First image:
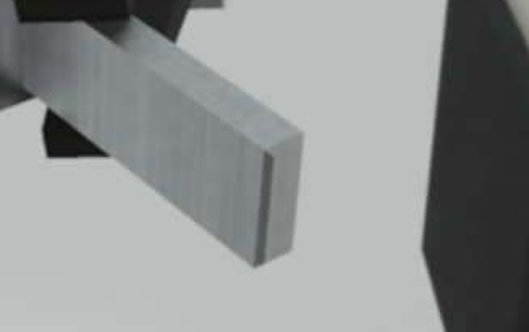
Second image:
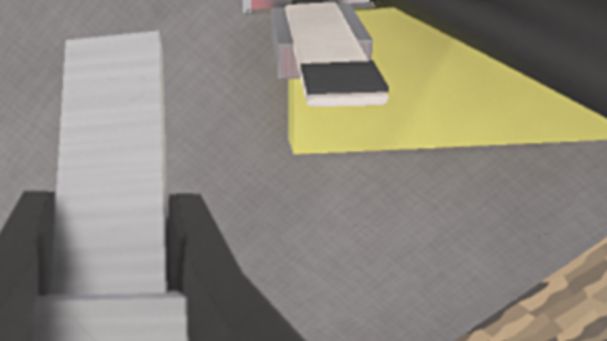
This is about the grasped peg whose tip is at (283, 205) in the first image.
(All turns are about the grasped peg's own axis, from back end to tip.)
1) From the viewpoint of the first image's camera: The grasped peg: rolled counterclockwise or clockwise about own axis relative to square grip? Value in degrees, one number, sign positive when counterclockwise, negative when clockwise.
-11
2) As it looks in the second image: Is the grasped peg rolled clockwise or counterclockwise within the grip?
counterclockwise
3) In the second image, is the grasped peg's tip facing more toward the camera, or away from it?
away
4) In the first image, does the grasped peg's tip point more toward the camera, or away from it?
toward
